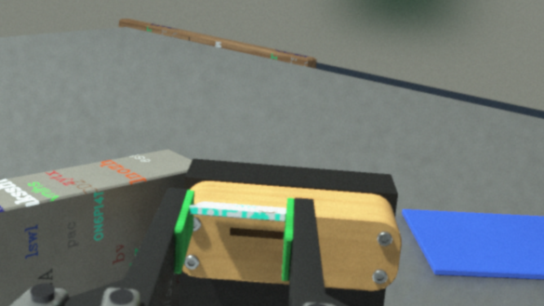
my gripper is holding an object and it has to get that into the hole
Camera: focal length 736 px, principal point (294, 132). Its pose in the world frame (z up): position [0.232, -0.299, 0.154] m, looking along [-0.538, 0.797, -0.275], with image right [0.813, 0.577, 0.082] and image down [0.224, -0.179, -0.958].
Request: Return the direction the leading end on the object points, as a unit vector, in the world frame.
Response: [-0.53, 0.78, -0.34]

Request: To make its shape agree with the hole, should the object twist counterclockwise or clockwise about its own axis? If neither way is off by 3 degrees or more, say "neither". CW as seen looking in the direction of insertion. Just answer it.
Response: neither

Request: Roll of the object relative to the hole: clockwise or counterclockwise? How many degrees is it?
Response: 0 degrees

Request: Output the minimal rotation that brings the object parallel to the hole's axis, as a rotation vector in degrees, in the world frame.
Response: [16, 11, 0]

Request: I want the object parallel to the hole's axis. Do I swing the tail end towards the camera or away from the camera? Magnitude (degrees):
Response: 20 degrees away

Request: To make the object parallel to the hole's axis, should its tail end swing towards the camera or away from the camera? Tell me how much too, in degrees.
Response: 20 degrees away

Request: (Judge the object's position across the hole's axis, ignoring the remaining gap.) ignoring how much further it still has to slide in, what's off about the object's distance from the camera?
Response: it's too close

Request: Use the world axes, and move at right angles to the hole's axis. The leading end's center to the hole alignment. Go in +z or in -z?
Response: -z

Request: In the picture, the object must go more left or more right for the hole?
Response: More right

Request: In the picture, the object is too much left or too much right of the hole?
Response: Too much left

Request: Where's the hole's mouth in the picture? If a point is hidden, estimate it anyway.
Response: (270, 234)

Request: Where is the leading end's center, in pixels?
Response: (244, 208)

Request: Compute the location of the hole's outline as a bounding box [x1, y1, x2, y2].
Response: [229, 227, 312, 241]

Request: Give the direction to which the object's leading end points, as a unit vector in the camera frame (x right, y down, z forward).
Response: [-0.01, 0.06, 1.00]

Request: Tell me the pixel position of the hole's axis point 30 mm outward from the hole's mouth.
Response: (266, 282)

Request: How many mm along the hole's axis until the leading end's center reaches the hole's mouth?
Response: 2 mm

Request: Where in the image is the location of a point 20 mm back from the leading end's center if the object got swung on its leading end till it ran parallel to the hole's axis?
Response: (239, 236)

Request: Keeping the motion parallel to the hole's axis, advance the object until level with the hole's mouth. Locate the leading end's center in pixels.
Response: (244, 206)
